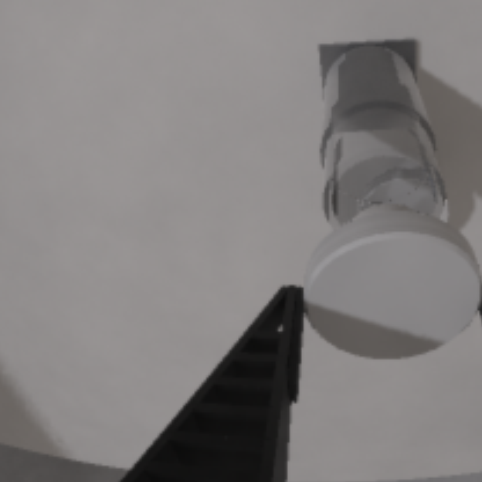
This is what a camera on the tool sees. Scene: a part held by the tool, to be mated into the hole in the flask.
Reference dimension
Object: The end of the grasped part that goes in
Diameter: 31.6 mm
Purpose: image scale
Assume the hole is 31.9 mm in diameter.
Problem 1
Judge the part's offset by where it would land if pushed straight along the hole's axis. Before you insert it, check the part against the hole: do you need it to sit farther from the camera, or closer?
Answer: Closer
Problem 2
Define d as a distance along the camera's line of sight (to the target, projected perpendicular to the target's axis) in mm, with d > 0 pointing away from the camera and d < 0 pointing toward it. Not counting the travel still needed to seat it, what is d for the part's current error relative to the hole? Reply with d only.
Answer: 2.8
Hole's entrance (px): (384, 201)
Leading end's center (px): (387, 238)
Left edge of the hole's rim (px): (332, 208)
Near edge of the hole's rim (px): (379, 156)
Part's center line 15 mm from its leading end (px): (391, 274)
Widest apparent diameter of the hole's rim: 105 px
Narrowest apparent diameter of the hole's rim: 86 px
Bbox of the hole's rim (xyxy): [331, 155, 436, 242]
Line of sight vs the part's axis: 39 degrees
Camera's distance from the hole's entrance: 15.7 cm
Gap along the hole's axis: 14.3 mm
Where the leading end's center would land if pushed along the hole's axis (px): (383, 209)
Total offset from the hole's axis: 2.9 mm
